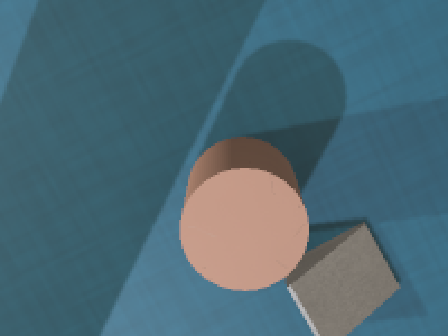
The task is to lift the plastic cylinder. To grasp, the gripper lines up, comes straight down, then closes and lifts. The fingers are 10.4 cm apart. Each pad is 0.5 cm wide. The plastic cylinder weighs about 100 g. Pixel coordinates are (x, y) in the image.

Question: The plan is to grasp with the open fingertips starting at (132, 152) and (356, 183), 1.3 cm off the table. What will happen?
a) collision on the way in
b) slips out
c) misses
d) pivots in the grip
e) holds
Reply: e
